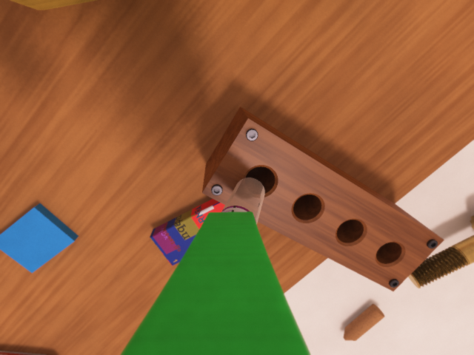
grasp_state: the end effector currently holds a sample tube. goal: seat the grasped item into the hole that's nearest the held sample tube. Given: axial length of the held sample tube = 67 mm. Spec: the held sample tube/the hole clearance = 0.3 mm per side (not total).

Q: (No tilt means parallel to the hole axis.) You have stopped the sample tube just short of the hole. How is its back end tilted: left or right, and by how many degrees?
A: Left, 14°

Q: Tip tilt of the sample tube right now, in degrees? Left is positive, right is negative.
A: -14°

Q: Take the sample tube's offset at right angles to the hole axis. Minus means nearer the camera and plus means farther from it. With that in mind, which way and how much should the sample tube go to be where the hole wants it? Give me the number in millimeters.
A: -1.6 mm

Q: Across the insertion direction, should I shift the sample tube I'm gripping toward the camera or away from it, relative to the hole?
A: I should shift it toward the camera.

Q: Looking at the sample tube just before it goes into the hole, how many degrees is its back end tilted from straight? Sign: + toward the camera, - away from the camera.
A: +6°

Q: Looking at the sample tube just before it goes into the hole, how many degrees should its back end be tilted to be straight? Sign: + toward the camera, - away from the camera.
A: -6°
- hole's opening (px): (260, 181)
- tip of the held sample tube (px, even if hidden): (250, 190)
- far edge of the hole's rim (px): (264, 194)
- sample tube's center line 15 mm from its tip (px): (244, 203)
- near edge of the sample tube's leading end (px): (246, 178)
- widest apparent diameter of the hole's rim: 31 px
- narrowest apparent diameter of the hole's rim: 28 px
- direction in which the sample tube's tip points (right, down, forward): [0.20, -0.33, 0.92]
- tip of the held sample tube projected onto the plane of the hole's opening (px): (249, 188)
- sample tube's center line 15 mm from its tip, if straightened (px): (253, 204)
